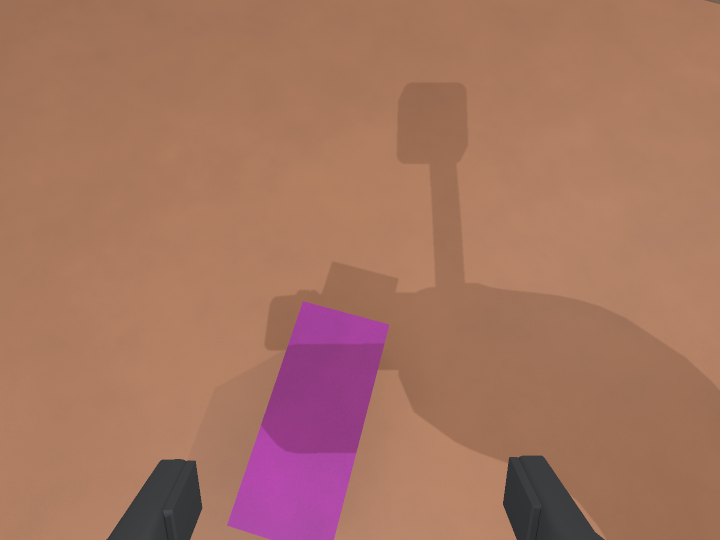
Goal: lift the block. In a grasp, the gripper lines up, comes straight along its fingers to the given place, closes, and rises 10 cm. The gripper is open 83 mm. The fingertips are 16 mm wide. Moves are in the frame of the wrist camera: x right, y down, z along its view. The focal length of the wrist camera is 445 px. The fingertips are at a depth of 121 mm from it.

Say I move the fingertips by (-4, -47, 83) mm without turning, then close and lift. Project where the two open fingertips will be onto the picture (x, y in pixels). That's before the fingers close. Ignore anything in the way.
(256, 292) and (437, 291)

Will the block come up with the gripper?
No.
